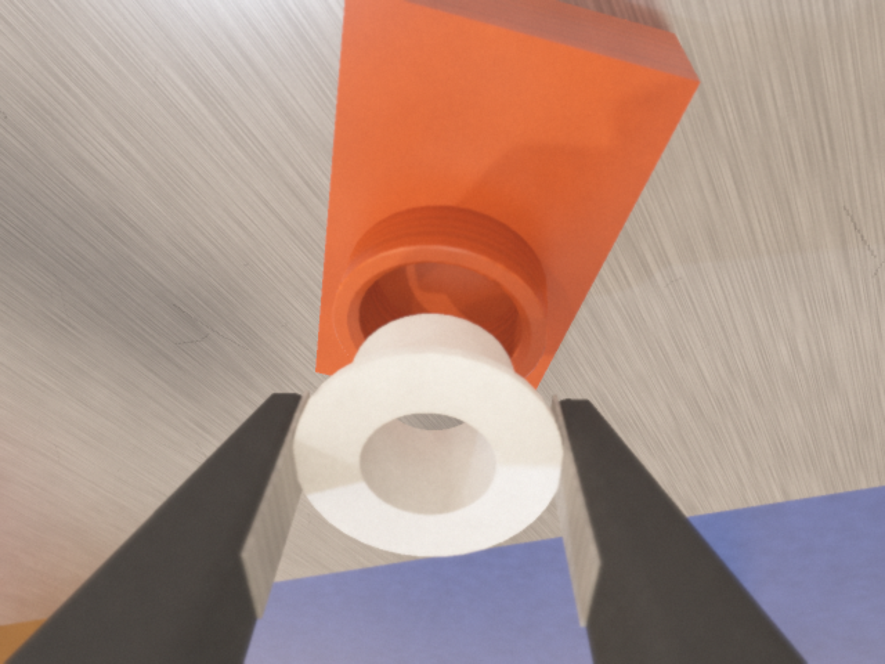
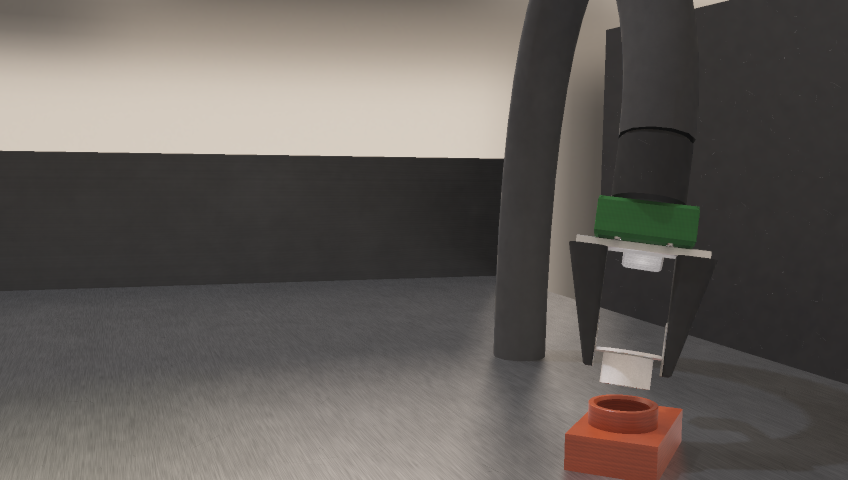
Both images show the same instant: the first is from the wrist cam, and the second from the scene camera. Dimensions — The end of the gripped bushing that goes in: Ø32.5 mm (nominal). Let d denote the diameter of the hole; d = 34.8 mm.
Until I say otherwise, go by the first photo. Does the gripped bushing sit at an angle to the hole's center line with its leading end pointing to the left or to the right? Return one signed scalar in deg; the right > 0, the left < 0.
-4
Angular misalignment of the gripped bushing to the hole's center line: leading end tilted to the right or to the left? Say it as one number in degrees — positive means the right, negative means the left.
-4
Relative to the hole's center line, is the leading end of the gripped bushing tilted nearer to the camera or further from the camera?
further
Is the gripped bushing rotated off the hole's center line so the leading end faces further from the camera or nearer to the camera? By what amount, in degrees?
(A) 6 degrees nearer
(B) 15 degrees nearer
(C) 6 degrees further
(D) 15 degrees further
D
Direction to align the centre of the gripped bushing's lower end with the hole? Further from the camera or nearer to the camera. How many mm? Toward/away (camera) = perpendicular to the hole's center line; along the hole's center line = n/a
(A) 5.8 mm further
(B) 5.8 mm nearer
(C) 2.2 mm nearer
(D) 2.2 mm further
C
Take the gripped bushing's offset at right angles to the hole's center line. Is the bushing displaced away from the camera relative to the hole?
Yes
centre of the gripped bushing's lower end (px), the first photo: [432, 386]
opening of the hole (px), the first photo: [438, 334]
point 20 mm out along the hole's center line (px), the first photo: [425, 411]
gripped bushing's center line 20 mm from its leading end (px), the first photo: [428, 456]
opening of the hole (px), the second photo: [623, 403]
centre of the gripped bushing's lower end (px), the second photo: [624, 386]
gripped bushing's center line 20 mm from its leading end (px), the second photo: [628, 355]
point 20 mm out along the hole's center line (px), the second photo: [624, 373]
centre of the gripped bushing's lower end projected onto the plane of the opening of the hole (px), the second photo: [623, 404]
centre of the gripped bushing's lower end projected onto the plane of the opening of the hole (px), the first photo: [439, 342]
